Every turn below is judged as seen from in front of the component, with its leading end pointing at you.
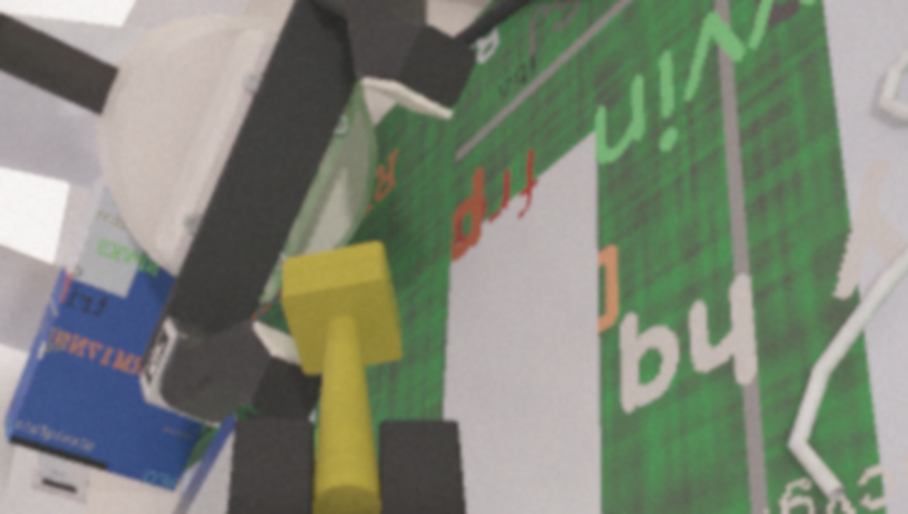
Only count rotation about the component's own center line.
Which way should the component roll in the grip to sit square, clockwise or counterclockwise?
Counterclockwise

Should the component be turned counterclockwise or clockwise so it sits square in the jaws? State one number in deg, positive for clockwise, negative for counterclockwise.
-12
